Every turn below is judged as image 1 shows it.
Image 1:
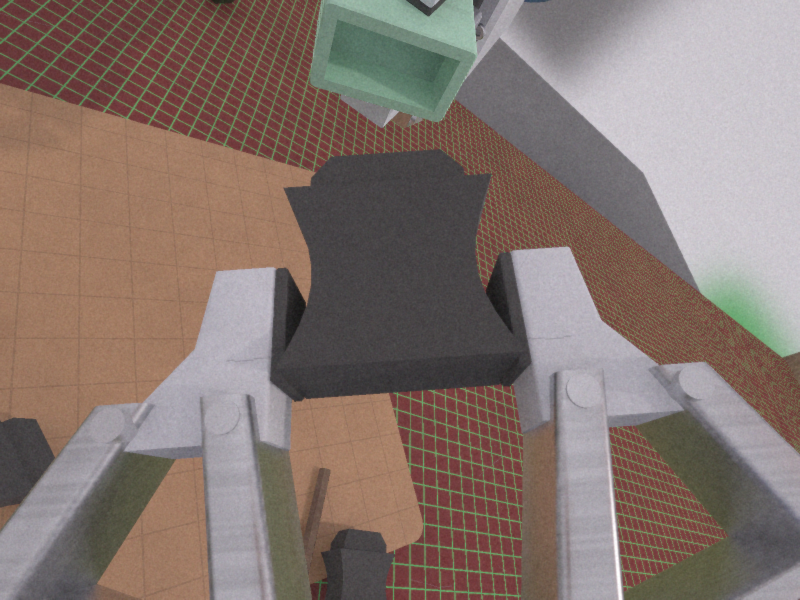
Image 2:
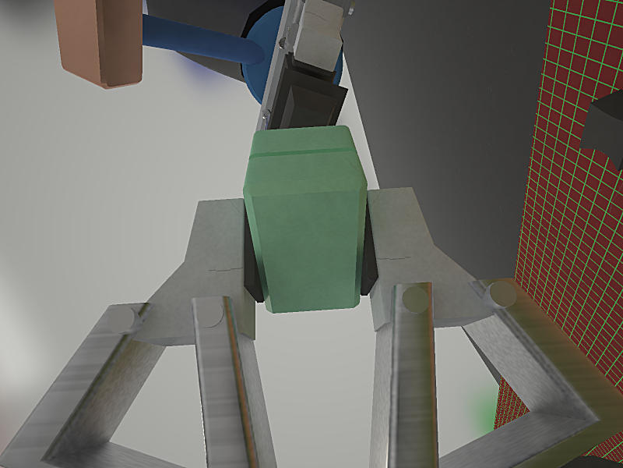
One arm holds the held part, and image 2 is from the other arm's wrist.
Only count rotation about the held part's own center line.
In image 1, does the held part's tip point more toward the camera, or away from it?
Away
